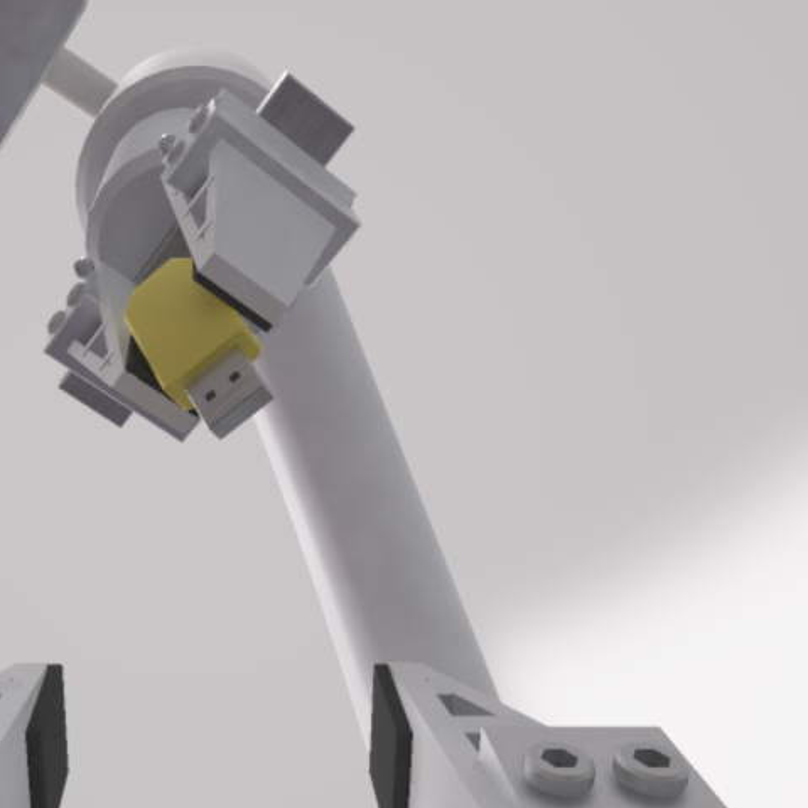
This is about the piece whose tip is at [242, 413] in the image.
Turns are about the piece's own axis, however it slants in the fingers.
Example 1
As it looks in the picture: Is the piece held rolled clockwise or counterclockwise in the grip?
Clockwise
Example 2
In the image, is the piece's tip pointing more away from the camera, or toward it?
Toward
